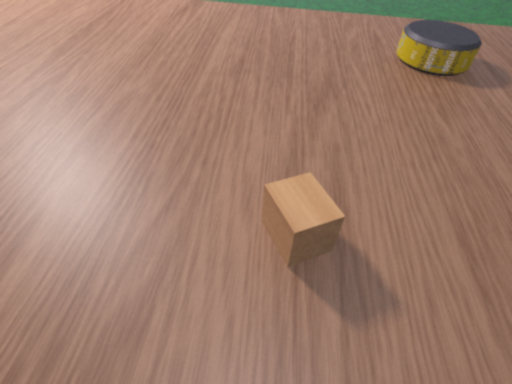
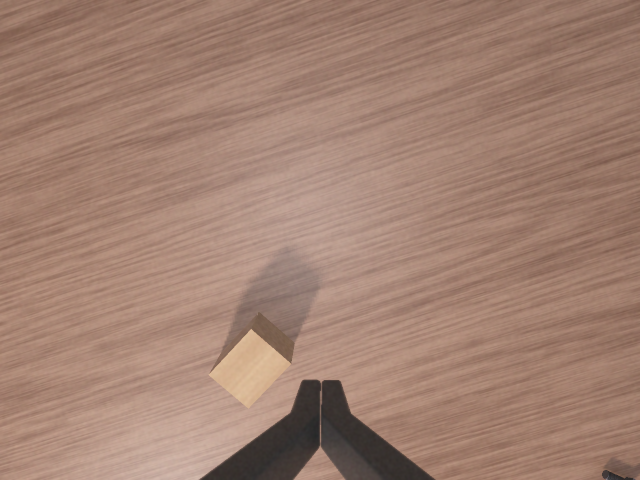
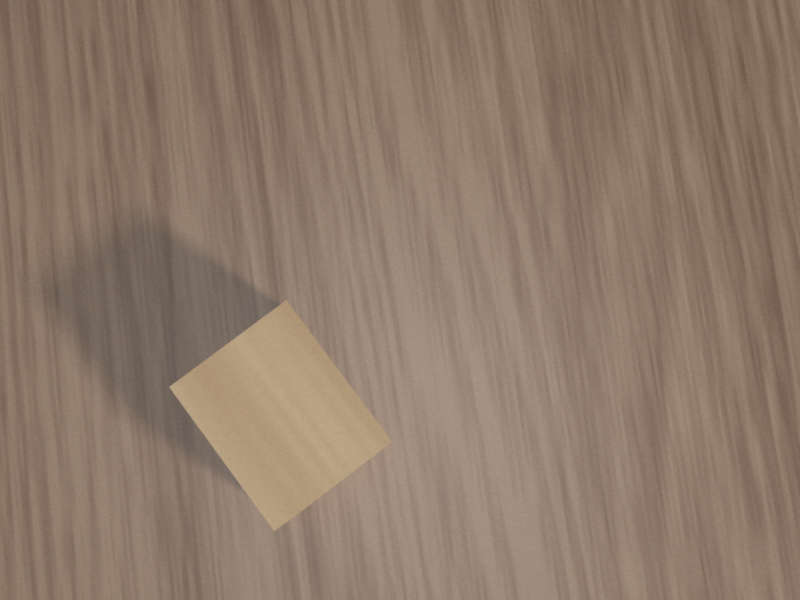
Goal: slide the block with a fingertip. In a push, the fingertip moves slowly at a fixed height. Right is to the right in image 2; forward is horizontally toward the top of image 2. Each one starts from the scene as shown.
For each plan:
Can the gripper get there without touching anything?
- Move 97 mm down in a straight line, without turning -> Yes
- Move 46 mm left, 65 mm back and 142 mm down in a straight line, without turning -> No
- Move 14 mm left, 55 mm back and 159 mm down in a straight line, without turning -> No
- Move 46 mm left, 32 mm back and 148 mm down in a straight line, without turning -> No
